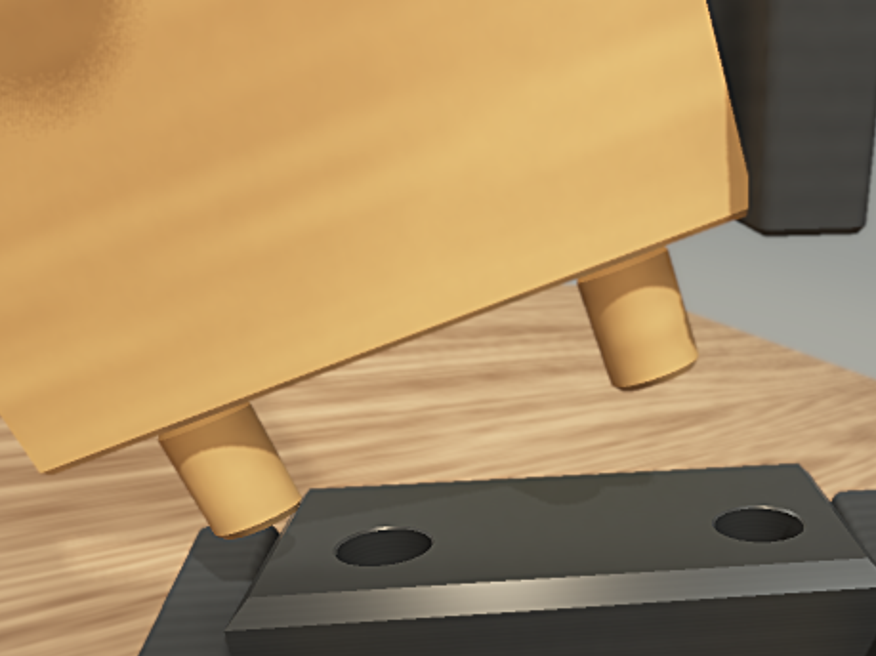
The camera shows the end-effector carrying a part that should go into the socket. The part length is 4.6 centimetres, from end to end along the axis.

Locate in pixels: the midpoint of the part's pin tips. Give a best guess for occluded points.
(458,450)

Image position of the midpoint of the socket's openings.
(575,533)

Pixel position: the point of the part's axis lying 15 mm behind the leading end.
(369,249)

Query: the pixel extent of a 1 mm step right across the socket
11.1

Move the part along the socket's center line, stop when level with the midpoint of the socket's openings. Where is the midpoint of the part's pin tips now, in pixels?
(473,558)

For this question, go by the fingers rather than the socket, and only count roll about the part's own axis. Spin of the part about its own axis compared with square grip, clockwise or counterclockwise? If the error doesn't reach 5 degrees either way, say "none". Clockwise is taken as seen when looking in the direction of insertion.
none

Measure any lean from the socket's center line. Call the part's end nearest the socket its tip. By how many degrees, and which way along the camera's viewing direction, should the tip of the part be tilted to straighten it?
7° away from the camera

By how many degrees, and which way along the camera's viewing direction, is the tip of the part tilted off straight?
7° toward the camera

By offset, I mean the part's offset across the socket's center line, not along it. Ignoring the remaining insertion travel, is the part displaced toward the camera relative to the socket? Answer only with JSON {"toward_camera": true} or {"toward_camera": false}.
{"toward_camera": true}

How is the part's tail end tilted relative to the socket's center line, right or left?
left

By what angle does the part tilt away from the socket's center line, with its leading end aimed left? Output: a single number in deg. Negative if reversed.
-17
